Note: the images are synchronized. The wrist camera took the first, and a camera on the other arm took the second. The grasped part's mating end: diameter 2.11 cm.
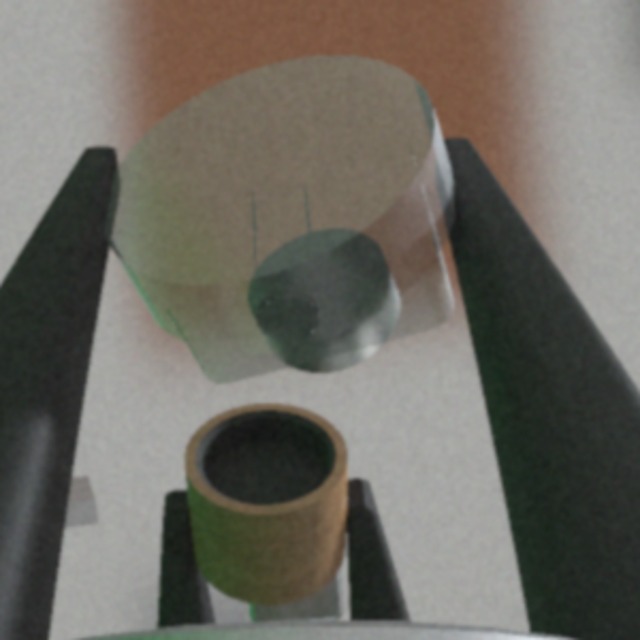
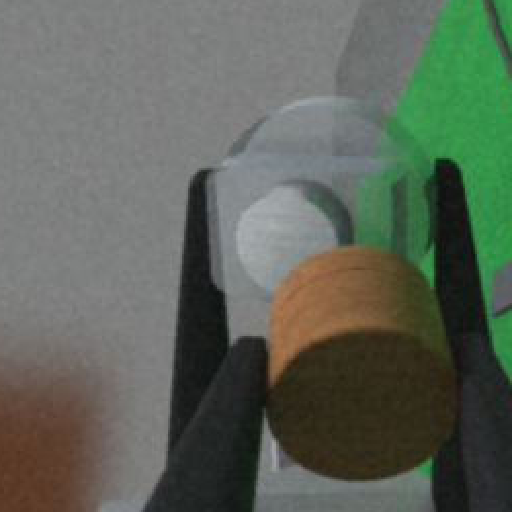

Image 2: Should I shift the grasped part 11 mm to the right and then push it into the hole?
No. Tilt the grasped part's tail end 18° to the left and 10° nearer to the camera, pivoting on its tip. Then make that move, and push it straight in.
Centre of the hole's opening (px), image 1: [265, 455]
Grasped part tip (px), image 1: [334, 321]
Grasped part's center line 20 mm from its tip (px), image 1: [293, 226]
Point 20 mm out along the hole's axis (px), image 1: [262, 361]
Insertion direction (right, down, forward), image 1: [0.02, 0.88, 0.48]
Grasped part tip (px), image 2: [286, 246]
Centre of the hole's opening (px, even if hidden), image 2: [354, 320]
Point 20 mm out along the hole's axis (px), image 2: [348, 262]
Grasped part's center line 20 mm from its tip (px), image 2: [317, 217]
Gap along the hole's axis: 27 mm
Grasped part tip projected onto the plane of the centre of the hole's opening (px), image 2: [284, 323]
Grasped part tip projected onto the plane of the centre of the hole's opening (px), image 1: [332, 452]

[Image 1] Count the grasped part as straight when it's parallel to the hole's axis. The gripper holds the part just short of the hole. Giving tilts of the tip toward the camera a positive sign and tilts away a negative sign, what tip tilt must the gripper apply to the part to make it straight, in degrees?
+10°

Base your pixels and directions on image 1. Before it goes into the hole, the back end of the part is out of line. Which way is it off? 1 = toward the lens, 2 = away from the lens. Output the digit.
1
